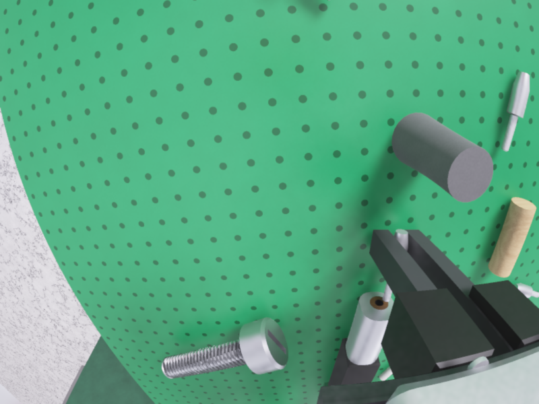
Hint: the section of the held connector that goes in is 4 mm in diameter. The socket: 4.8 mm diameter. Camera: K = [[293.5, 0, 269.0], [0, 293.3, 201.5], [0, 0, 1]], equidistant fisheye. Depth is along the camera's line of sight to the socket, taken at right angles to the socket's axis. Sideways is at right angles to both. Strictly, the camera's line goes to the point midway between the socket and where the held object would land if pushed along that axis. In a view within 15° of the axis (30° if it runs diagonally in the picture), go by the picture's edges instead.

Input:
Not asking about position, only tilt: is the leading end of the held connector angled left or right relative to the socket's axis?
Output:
right
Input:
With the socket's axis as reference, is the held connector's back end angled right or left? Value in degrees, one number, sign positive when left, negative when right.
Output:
+3
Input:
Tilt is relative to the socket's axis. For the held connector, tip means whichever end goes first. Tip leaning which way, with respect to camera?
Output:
Toward the camera.
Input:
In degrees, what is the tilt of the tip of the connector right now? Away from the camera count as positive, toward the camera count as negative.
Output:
-6°
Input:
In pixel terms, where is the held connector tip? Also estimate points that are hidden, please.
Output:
(385, 300)
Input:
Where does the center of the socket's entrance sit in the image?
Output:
(379, 302)
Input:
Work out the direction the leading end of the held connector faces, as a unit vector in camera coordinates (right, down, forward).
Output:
[-0.02, 0.95, 0.32]
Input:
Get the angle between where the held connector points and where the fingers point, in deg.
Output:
90
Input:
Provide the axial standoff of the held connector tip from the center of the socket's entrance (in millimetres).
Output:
1.4
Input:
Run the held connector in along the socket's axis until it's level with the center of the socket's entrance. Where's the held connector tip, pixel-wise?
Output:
(385, 302)
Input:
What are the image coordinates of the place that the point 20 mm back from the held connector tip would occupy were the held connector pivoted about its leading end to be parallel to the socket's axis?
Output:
(395, 270)
